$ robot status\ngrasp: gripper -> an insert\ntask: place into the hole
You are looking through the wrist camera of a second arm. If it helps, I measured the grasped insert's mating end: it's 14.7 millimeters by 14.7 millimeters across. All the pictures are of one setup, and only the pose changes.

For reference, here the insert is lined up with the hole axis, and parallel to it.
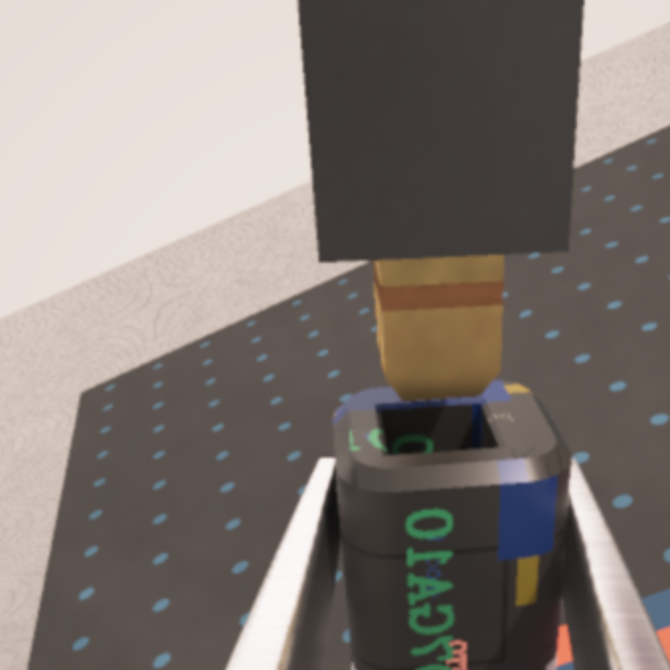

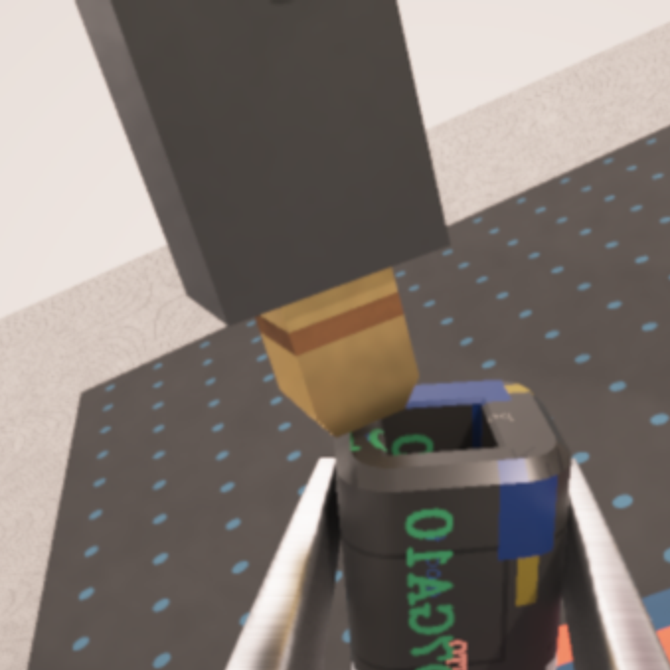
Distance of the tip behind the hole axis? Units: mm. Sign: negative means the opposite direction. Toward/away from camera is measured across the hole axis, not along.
-0.4

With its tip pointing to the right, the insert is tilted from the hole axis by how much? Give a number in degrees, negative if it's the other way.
12.0

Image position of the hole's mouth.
(436, 424)

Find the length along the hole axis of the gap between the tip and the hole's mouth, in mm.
2.5 mm

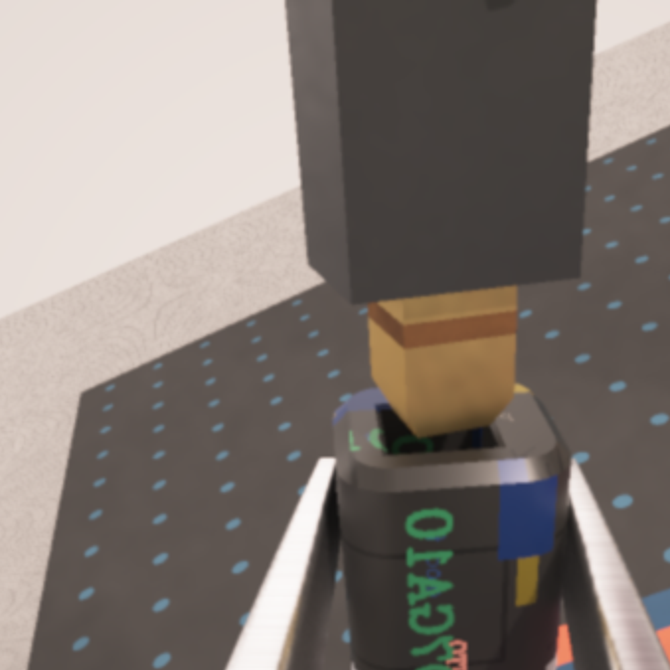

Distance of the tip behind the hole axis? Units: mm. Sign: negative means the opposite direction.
-1.8

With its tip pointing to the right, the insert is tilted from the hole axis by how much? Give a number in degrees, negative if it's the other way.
0.2

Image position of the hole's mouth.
(436, 424)

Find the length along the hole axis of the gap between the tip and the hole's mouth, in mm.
2.0 mm

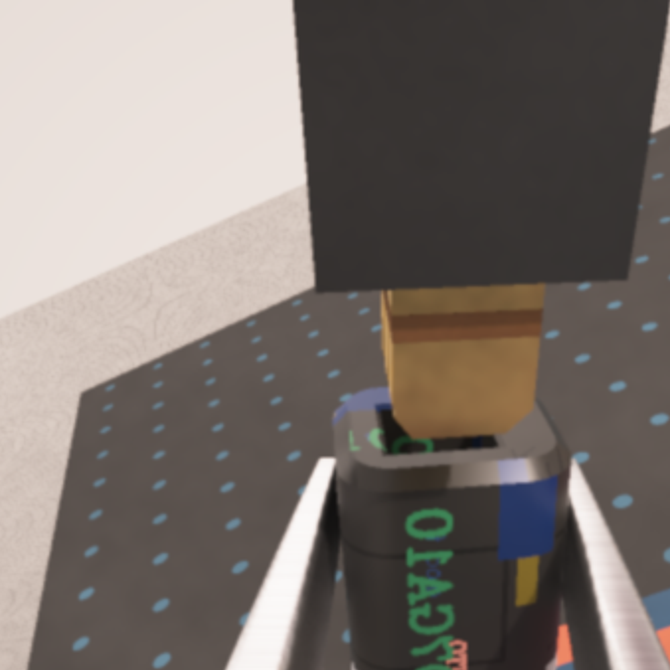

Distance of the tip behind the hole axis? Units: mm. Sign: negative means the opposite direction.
-18.0

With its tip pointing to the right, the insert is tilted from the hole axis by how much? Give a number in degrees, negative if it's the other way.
-1.5

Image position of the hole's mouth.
(436, 424)

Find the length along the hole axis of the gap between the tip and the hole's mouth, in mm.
10.5 mm

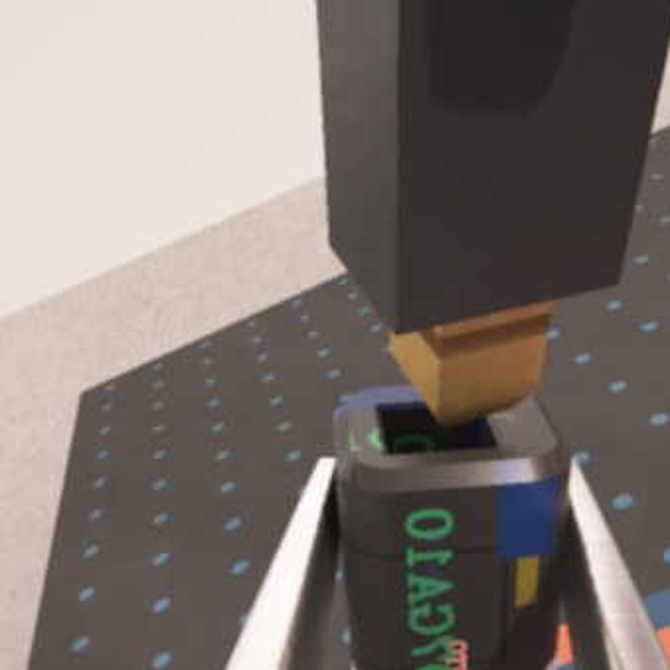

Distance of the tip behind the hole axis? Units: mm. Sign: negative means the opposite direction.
0.0

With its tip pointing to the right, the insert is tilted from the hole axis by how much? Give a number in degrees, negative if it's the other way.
-3.1

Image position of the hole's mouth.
(436, 424)

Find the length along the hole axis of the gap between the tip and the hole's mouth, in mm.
4.4 mm

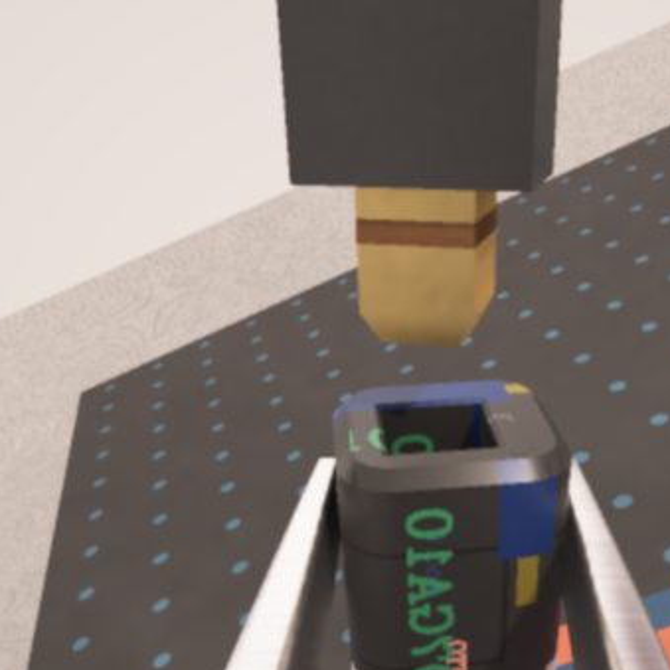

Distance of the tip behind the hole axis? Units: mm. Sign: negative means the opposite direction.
2.8

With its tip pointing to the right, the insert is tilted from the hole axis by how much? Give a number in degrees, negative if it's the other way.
-0.7

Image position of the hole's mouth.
(436, 424)

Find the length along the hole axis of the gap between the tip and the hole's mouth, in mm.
12.2 mm

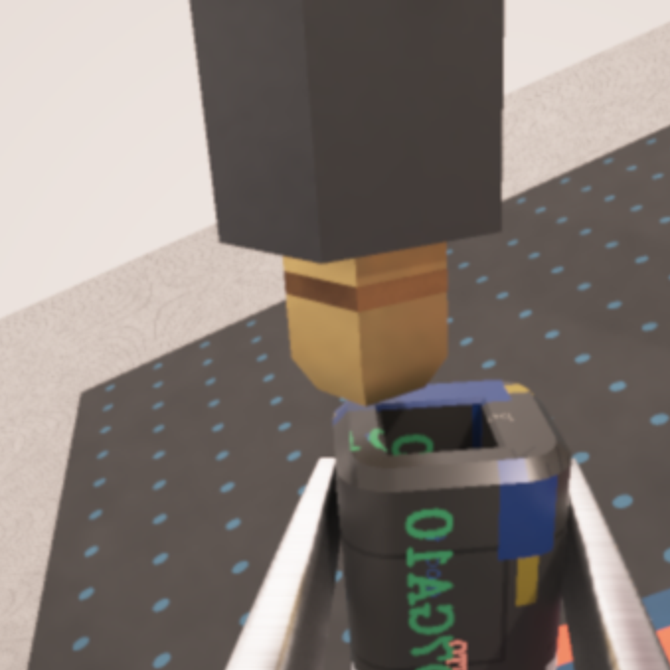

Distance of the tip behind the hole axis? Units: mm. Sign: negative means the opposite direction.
-0.2

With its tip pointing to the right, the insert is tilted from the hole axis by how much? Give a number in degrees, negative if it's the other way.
0.1

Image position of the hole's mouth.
(436, 424)

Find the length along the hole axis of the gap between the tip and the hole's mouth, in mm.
5.8 mm

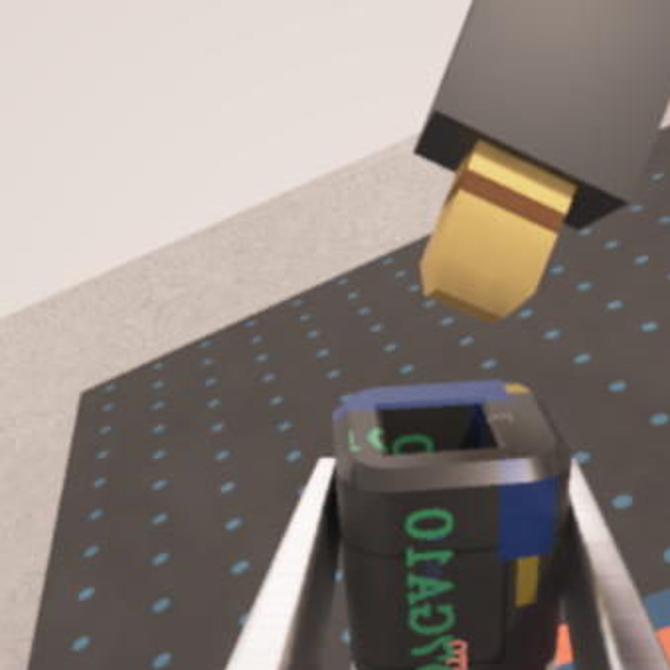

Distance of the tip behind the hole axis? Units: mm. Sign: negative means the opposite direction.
11.9

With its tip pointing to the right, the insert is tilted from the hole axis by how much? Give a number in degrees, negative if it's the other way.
-21.9

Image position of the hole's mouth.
(436, 424)

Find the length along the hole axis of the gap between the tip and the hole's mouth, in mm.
12.9 mm
